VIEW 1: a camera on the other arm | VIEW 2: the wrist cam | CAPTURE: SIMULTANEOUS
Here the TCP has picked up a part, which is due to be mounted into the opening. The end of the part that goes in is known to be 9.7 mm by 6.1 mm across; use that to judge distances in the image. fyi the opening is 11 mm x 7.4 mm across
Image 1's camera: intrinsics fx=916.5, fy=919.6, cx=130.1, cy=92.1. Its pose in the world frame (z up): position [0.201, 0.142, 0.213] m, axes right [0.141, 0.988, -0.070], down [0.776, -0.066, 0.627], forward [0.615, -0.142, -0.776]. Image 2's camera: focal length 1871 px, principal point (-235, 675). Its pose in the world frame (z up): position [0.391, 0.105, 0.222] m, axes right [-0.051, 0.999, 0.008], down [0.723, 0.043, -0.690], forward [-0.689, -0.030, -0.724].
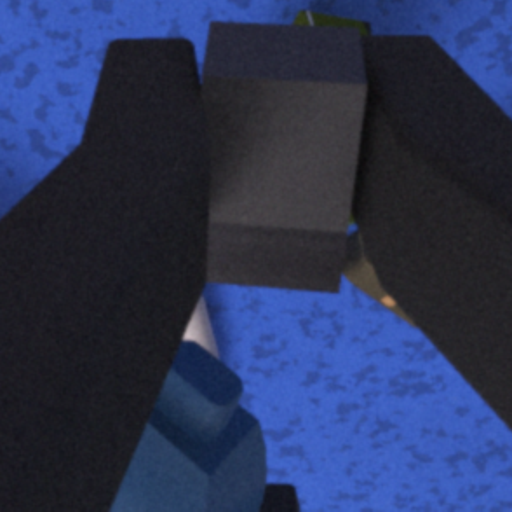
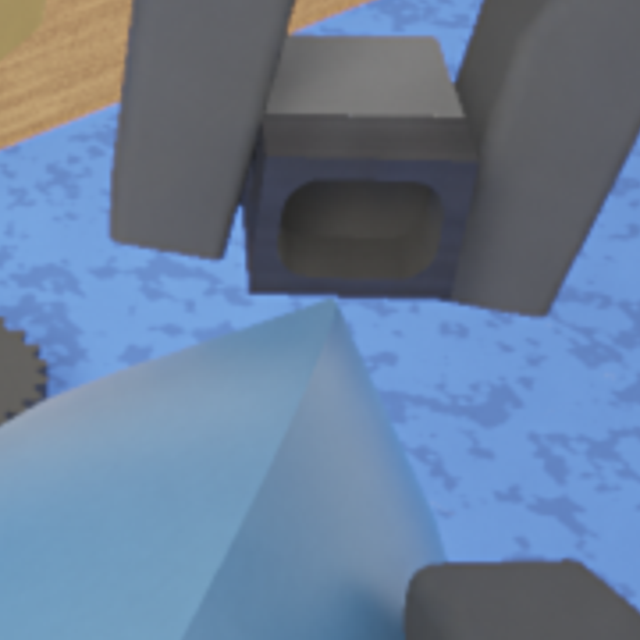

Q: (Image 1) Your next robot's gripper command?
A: Tilt the part's back end 15.7° right, pivoting on its tip. Twist it 30.7° clockwise, as seen from its back end. Shift the part 6.3 mm right. Then slide it straight in.
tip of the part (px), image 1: (204, 371)
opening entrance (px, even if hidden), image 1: (268, 252)
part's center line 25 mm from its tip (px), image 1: (149, 493)
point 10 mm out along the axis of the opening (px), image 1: (263, 322)
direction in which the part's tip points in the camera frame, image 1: [0.25, -0.80, -0.54]
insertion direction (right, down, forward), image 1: [-0.02, -0.85, -0.52]
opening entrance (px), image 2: (359, 230)
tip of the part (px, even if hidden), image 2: (281, 362)
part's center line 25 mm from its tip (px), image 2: (175, 578)
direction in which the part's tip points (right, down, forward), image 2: [0.42, -0.58, 0.70]
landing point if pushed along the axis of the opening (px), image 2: (267, 231)
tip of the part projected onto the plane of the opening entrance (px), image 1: (208, 246)
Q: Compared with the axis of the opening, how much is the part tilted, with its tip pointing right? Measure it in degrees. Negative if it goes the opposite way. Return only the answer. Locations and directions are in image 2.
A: 15.2
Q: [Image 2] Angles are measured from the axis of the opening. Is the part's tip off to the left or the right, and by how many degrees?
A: The right, 15.2°
